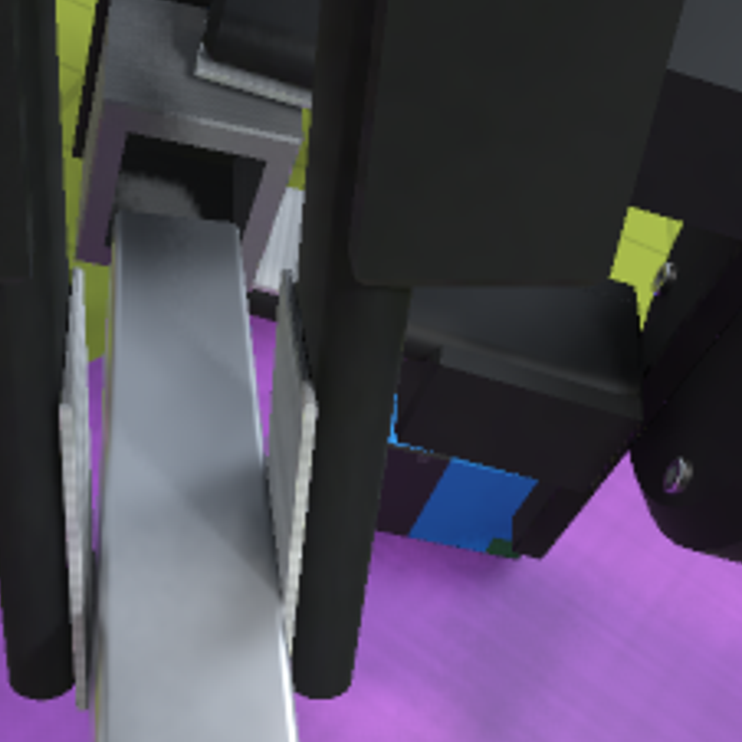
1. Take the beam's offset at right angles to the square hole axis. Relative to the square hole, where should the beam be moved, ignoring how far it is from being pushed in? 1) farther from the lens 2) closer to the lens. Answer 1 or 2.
2

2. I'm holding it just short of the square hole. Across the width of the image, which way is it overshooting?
To the left.

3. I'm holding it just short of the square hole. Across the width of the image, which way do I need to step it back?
To the right.

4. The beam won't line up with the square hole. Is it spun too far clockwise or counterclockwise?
It's spun 5° too far counterclockwise.

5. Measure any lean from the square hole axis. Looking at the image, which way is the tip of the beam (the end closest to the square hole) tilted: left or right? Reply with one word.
left

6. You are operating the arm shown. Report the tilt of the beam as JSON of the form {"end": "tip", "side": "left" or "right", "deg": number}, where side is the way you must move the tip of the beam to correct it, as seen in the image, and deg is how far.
{"end": "tip", "side": "right", "deg": 2}

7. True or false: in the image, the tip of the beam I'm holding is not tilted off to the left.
False

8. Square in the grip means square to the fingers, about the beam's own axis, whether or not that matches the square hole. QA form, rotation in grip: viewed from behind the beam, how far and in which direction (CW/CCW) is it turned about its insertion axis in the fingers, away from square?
6° CW

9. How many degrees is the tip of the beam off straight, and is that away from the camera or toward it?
16°, away from the camera

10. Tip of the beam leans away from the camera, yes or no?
Yes

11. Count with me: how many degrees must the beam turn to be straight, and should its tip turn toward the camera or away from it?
16 degrees, toward the camera.
